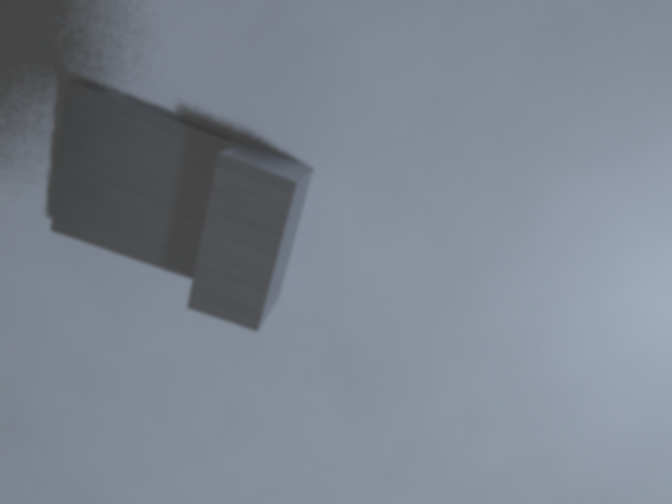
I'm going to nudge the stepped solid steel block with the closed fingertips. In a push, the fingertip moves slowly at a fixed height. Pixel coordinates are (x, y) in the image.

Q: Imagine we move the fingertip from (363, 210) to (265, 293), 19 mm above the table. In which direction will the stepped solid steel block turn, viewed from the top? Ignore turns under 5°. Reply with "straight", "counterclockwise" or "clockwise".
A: clockwise
